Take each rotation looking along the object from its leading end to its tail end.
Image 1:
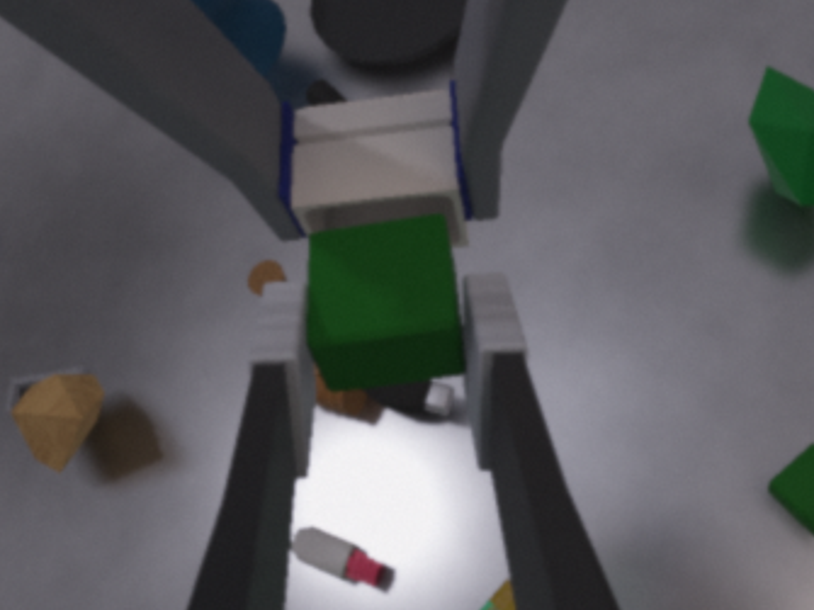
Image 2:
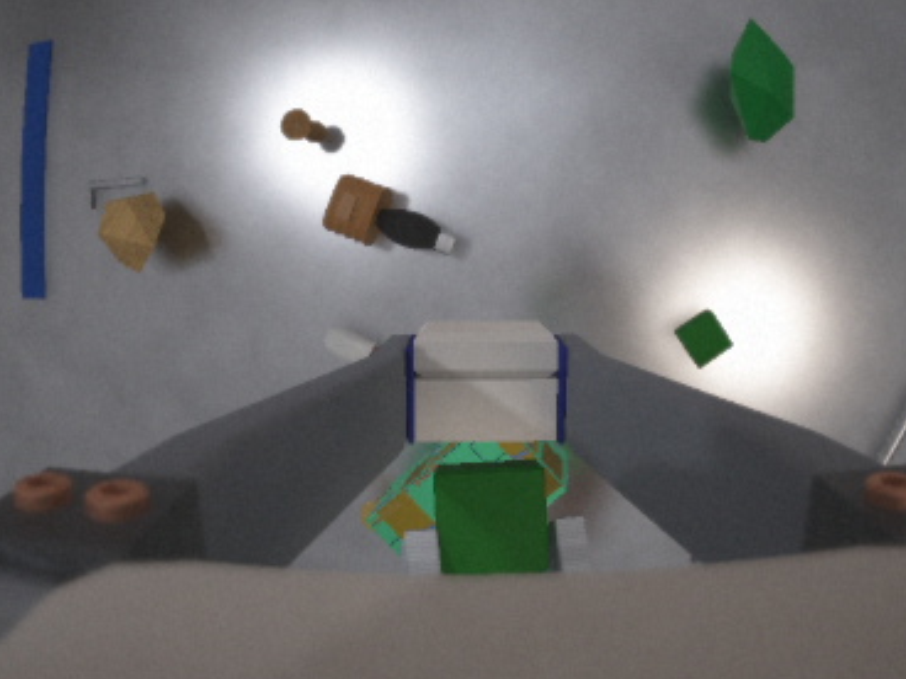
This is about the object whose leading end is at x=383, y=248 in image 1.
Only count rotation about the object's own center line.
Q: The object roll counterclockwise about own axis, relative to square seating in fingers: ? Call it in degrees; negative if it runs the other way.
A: -9
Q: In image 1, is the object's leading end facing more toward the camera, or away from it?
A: Away
